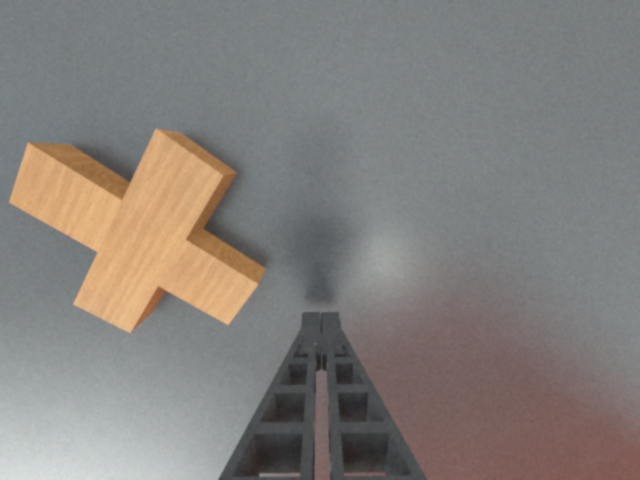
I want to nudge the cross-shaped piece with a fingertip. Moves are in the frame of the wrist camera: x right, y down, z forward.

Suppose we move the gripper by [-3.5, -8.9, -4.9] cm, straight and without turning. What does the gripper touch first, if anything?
Nothing

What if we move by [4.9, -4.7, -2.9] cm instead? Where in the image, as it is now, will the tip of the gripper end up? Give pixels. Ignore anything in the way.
[440, 228]

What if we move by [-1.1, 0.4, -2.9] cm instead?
[295, 353]

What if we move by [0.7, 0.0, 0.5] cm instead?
[334, 316]
